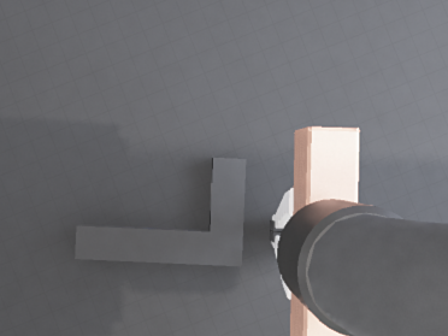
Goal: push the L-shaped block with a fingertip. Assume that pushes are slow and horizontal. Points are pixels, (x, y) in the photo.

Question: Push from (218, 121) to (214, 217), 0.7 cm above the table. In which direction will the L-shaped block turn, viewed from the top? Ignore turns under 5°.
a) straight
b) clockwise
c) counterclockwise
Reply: b
